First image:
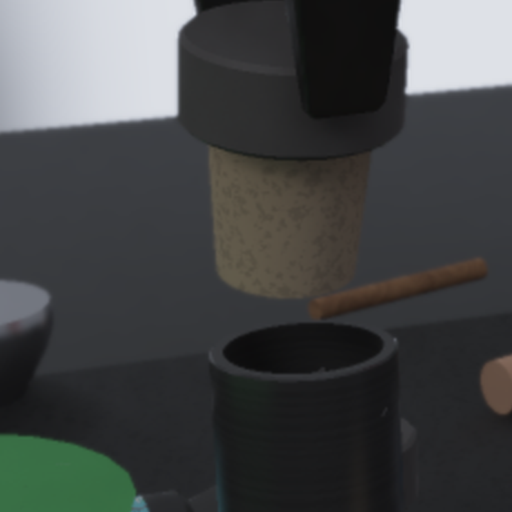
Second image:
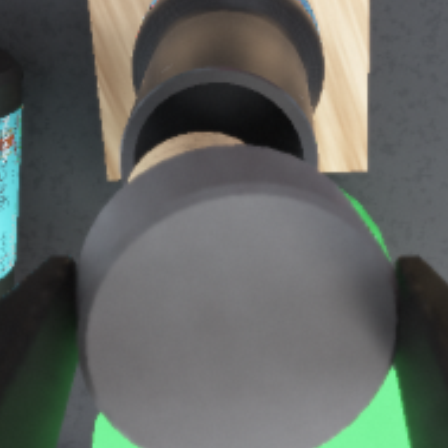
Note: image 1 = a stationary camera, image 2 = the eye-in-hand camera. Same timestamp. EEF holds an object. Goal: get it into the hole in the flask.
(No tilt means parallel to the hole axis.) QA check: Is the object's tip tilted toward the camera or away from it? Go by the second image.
The tip is tilted 2.2° away from the camera.
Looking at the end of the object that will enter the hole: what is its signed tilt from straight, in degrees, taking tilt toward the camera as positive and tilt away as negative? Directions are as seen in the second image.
-2.2°
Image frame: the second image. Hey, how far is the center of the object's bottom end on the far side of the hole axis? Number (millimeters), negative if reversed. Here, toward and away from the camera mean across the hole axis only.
1.9
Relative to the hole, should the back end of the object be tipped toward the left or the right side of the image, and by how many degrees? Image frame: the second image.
Toward the left side, 9.5 degrees
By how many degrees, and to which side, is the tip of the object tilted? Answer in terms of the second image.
9.5° to the left
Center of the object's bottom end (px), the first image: (286, 268)
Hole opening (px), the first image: (303, 347)
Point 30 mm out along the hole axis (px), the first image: (295, 179)
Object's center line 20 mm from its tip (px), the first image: (289, 160)
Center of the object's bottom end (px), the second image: (201, 207)
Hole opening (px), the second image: (218, 165)
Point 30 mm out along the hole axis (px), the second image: (211, 240)
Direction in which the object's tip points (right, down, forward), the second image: [-0.17, -0.41, 0.90]
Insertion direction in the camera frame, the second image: [0.00, -0.43, 0.90]
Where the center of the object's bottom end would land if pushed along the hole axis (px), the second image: (205, 174)
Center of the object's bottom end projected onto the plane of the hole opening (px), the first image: (290, 345)
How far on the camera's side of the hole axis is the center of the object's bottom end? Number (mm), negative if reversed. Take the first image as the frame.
-1.5
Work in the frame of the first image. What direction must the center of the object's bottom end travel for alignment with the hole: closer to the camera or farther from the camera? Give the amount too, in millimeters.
1.5 mm closer
